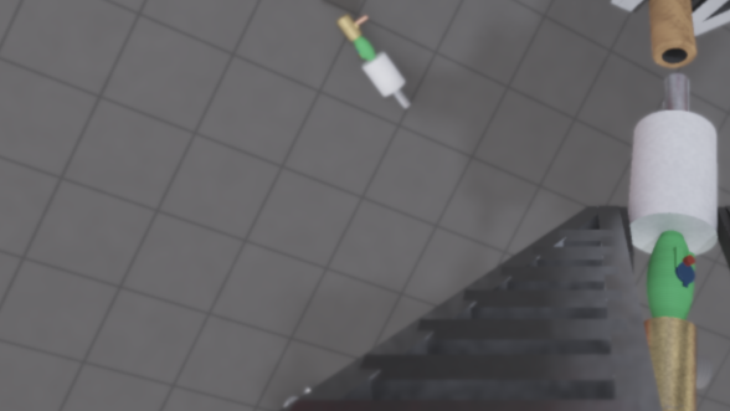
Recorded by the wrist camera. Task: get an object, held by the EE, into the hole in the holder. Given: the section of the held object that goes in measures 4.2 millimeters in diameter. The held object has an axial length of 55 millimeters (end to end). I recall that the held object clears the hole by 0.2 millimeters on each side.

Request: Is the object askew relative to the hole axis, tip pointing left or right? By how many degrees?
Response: 5 degrees right
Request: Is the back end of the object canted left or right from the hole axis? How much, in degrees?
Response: 5 degrees left
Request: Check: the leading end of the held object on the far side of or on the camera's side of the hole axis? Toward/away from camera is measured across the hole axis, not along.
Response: camera's side
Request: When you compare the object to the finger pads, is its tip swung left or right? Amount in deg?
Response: 6 degrees right
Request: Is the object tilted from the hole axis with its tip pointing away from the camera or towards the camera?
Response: away
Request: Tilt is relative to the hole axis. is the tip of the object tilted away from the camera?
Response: yes
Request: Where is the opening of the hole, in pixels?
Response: [674, 55]
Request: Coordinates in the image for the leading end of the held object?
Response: [676, 81]
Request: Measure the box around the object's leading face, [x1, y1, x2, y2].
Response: [664, 72, 689, 89]
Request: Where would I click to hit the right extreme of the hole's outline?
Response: [687, 54]
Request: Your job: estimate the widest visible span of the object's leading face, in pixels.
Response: 25
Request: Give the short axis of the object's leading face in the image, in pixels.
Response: 16
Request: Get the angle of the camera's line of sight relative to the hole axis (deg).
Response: 53
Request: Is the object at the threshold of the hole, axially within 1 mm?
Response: no
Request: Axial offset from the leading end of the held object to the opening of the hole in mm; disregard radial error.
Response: 6.7 mm
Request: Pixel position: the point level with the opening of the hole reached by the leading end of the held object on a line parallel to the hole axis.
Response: [673, 49]
